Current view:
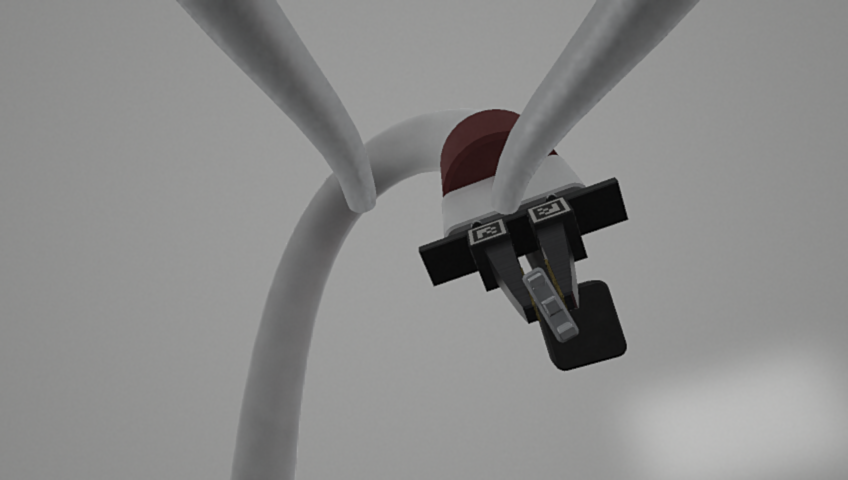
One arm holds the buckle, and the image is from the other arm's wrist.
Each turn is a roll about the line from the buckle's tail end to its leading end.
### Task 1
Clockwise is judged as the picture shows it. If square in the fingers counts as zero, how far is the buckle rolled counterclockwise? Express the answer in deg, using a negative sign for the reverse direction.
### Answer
11
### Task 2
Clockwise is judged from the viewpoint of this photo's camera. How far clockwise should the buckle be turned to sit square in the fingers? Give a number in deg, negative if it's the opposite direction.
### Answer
11
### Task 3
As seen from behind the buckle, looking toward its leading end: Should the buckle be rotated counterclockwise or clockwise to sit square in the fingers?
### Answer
counterclockwise
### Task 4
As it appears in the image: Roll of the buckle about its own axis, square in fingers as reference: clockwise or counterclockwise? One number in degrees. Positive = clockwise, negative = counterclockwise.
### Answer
-11
